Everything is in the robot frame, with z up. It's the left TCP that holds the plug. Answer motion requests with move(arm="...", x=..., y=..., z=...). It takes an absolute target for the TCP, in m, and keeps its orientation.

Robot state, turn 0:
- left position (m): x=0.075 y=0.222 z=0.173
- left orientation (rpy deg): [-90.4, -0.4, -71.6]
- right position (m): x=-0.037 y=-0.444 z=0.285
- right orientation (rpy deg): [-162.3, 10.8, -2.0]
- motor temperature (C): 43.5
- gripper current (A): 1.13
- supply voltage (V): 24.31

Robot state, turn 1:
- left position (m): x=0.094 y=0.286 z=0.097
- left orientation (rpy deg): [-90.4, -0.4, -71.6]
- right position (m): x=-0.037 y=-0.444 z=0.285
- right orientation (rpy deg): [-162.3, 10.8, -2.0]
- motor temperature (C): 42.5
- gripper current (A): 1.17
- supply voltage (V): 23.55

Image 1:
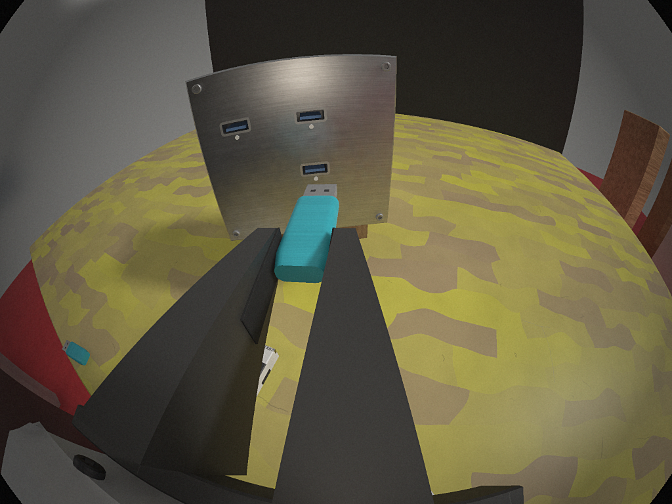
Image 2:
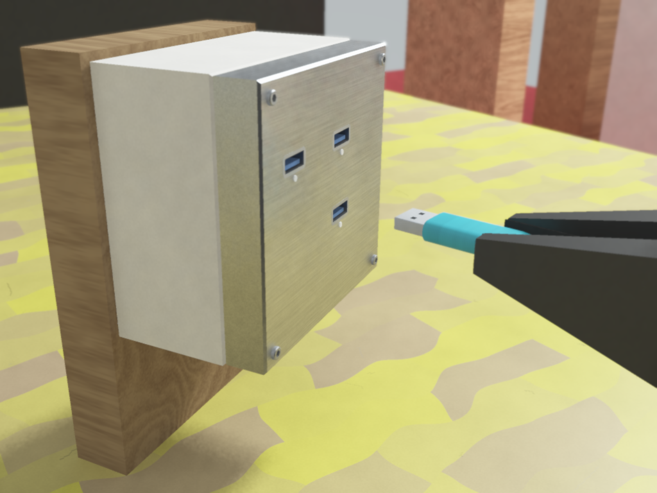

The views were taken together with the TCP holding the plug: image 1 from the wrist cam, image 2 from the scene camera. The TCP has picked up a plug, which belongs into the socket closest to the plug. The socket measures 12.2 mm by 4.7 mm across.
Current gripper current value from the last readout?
1.17 A
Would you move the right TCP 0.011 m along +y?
move(arm="right", x=-0.037, y=-0.433, z=0.285)
